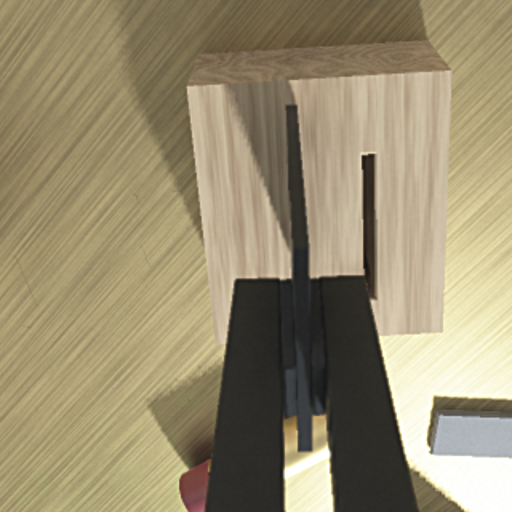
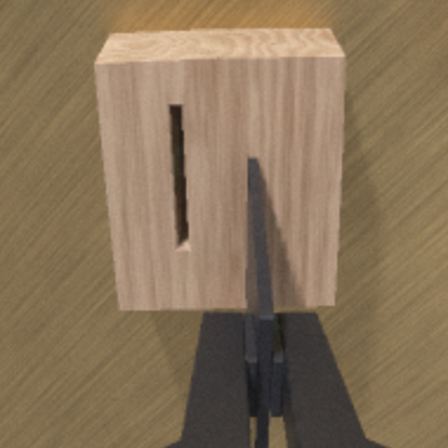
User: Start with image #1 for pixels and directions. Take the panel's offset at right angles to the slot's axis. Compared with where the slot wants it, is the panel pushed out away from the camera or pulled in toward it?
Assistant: Pulled in

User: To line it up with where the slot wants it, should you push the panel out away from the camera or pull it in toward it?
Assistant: Push out

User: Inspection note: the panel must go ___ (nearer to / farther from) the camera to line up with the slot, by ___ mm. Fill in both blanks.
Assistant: Farther from, 13.1 mm

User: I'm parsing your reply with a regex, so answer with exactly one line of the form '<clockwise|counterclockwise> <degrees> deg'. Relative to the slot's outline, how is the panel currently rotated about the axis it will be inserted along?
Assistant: clockwise 2 deg

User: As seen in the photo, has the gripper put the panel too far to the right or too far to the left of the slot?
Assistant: It has put it too far to the left.
